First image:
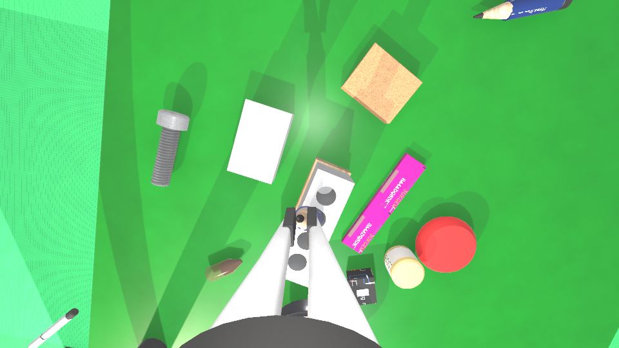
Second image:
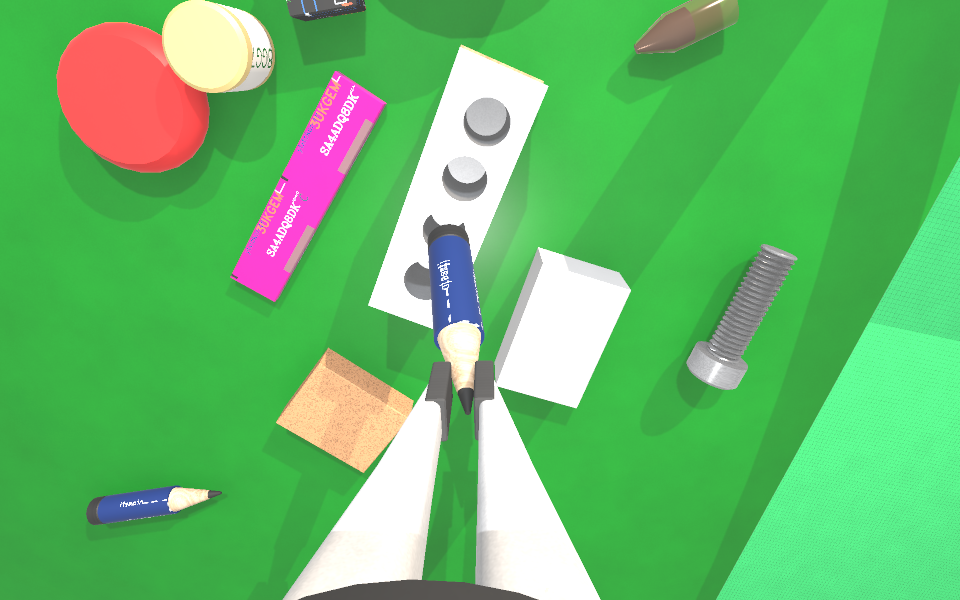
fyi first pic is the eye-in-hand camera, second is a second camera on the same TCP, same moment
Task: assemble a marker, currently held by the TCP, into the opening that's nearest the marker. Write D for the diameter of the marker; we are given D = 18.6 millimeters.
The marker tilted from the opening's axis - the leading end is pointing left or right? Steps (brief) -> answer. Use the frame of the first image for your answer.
Leading end at (314, 217)
50 mm back along its center line: (307, 217)
If it were straight, that would be at (314, 239)
The difference has a component of 6.8 px left
At about 1.26 px/mm, that's 6.8 / 1.26 = 5.4 mm
Its tail end leans asin(5.4 / 50) = 6° that way, so its leading end points right
=> right
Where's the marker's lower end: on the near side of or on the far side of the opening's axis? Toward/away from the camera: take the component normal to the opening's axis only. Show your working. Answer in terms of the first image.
The first image: leading end at (314, 217), opening at (316, 218)
The second image: leading end at (448, 240), opening at (444, 231)
Let g be the gap along the axis, d the offset away from the first image's camera, and s the offset to the right in the first image
s ≈ -1.9 mm
In the first image it looks -1.6 mm out along the axis: 0.36 g + 0.93 d + 0.01 s = -1.6
In the second image it looks 3.1 mm out along the axis: 0.28 g - 0.92 d + 0.27 s = 3.1
Solving: g = 3.2 mm, d = -2.9 mm
=> near side
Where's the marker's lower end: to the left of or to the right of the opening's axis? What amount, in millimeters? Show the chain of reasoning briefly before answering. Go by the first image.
Leading end at (314, 217), opening at (316, 218)
Gap along the axis ≈ 3.1 mm
Pushed straight in, it lands at (314, 216)
Its miss has a component of 1.9 px left
Scale that way ≈ 1.01 px/mm
Offset = 1.9 / 1.01 = 1.9 mm
=> 1.9 mm left
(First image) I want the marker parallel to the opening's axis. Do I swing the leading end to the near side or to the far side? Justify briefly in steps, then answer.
Leading end at (314, 217)
50 mm back along its center line: (307, 217)
If it were straight, that would be at (314, 239)
The difference has a component of 20.4 px to the near side
At about 1.19 px/mm, that's 20.4 / 1.19 = 17.1 mm
Its tail end leans asin(17.1 / 50) = 20° that way, so its leading end points to the far side
=> near side
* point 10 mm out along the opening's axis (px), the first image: (316, 222)
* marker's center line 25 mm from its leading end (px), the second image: (452, 276)
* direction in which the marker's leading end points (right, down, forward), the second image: [-0.11, -0.67, 0.73]
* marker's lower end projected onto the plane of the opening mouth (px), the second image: (448, 238)
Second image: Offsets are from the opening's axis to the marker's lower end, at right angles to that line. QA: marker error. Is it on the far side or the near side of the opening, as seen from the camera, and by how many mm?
Far side, 2.3 mm
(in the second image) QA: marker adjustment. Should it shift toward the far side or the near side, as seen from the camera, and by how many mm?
Near side, 2.3 mm
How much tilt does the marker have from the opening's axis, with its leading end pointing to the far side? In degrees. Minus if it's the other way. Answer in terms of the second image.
-18
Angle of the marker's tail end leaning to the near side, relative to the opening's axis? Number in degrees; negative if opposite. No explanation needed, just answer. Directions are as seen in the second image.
-18
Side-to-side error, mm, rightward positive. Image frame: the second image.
2.6 mm
